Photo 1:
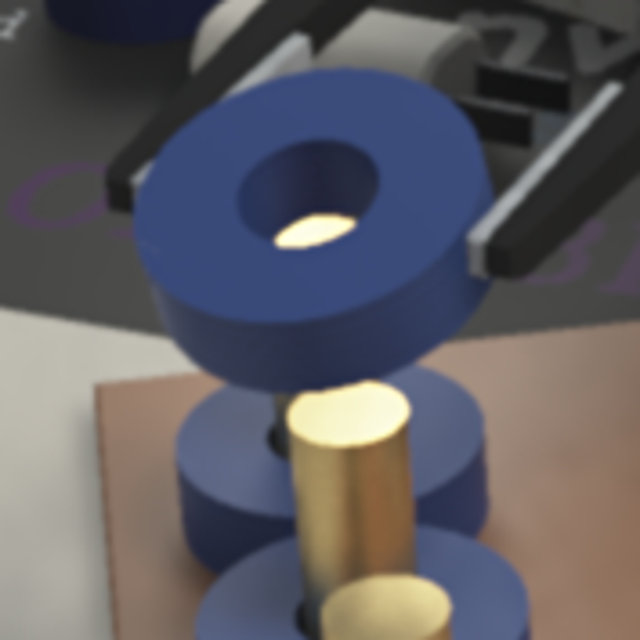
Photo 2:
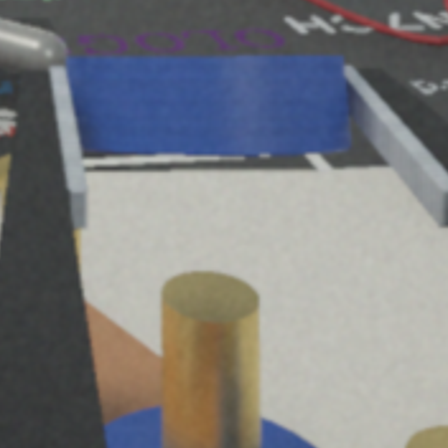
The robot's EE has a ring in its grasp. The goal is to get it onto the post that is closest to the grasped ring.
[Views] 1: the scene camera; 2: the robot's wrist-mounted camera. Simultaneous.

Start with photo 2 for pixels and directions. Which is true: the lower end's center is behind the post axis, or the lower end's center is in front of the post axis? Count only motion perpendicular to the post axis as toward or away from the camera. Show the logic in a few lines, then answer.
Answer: Photo 2: lower end at (207, 146), post at (210, 295)
Photo 1: lower end at (330, 265), post at (347, 413)
Let g be the gap along the axis, d the offset away from photo 2's camera, and s the offset to the right in photo 2
s ≈ -0.4 mm
In photo 2 it looks 19.3 mm out along the axis: 0.89 g + 0.46 d = 19.3
In photo 1 it looks 17.2 mm out along the axis: 0.86 g - 0.4 d + 0.32 s = 17.2
Solving: g = 20.9 mm, d = 1.6 mm
Final answer: behind
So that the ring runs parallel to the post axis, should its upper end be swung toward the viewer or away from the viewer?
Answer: toward
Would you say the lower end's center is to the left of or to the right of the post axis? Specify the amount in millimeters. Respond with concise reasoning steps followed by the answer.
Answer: Lower end at (207, 146), post at (210, 295)
Gap along the axis ≈ 20.9 mm
Pushed straight on, it lands at (207, 289)
Its miss has a component of 2.8 px to the left
Scale that way ≈ 7.05 px/mm
Offset = 2.8 / 7.05 = 0.4 mm
Final answer: 0.4 mm left
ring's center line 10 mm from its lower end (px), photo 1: (312, 205)
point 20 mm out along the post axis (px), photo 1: (336, 265)
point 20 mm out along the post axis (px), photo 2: (209, 157)
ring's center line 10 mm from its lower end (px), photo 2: (202, 73)
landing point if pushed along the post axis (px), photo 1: (342, 420)
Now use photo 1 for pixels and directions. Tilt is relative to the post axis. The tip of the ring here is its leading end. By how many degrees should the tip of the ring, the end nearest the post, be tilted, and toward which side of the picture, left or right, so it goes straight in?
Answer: 9° to the left
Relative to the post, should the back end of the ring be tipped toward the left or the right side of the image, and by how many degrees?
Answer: Toward the right side, 9 degrees
